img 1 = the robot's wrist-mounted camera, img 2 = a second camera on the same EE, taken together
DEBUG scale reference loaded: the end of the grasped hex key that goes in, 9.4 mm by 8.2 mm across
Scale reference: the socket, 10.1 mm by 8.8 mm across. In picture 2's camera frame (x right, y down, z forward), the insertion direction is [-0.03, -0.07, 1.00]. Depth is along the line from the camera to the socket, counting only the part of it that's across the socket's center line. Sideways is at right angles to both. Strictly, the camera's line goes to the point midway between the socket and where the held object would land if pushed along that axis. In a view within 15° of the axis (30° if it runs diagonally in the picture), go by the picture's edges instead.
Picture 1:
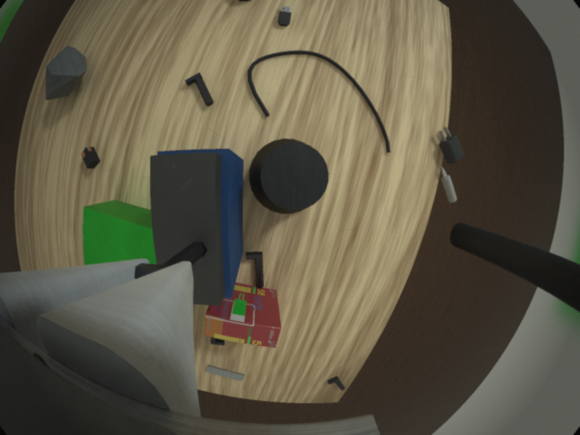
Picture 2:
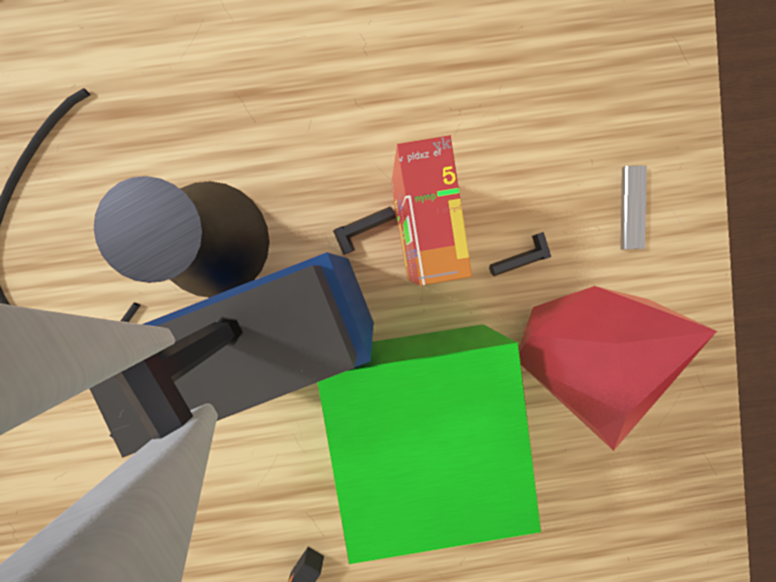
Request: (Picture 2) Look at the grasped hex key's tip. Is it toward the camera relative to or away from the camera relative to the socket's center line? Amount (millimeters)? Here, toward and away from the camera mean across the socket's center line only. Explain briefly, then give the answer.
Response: Picture 2: tip at x=221, y=332, socket at x=228, y=331
Picture 1: tip at x=197, y=248, socket at x=198, y=250
Let g be the gap along the axis, d the offset away from picture 2's camera, and s the offset downward in picture 2
s ≈ -0.3 mm
In picture 2 it looks 2.1 mm out along the axis: 0.45 g + 0.89 d = 2.1
In picture 1 it looks -0.2 mm out along the axis: 0.43 g - 0.65 d + 0.63 s = -0.2
Solving: g = 2.0 mm, d = 1.3 mm
So: Away, 1.3 mm
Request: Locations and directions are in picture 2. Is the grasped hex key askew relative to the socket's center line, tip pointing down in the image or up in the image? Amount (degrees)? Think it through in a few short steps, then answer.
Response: Tip at x=221, y=332
30 mm back along its center line: x=170, y=363
If it were straight, that would be at x=169, y=354
The difference has a component of 8.8 px down in the image
At about 3.68 px/mm, that's 8.8 / 3.68 = 2.4 mm
Its back end leans asin(2.4 / 30) = 5° that way, so its tip points up in the image
So: Up, 5 deg
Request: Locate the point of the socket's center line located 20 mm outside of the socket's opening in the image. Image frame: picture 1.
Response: x=188, y=262
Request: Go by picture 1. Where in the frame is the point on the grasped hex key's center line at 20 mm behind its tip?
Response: x=184, y=260
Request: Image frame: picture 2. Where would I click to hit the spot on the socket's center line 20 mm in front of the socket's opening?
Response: x=198, y=343
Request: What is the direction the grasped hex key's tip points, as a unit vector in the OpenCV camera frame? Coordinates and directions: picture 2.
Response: [-0.03, -0.16, 0.99]
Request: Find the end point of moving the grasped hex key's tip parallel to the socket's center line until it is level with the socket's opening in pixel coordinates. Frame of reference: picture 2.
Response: x=224, y=331
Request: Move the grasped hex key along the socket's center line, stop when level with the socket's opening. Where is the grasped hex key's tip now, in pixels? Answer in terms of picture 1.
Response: x=198, y=247
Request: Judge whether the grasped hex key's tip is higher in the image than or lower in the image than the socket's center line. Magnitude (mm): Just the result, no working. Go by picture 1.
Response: Higher, 1.3 mm
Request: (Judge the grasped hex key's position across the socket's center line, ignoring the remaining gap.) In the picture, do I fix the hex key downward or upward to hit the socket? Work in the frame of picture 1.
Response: Fix it downward in the picture.
